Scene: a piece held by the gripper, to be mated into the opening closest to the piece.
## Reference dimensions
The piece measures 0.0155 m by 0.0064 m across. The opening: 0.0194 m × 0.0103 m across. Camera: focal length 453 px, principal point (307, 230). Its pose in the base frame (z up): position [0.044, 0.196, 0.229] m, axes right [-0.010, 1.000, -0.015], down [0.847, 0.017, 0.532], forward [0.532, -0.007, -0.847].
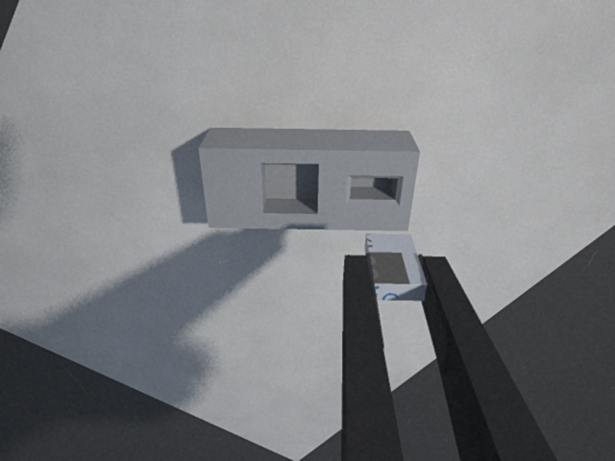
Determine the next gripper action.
It's lined up and straight, so guide it straight in.
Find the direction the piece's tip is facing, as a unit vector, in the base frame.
[-0.01, 0.00, -1.00]
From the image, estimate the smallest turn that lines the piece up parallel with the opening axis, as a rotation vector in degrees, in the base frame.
[0, 0, 0]
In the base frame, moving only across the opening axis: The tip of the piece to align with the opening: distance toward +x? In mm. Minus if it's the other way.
-0.4
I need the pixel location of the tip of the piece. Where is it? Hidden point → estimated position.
(387, 241)
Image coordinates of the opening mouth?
(373, 190)
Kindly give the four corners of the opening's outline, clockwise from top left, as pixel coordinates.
(351, 179), (398, 179), (395, 201), (350, 201)
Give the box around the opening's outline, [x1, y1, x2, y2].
[350, 179, 398, 201]
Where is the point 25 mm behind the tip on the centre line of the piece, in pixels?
(398, 287)
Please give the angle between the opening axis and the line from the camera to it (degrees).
28 degrees
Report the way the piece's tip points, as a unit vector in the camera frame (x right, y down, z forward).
[0.02, -0.54, 0.84]
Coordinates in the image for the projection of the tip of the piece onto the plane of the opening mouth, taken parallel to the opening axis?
(375, 191)
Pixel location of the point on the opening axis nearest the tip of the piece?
(385, 240)
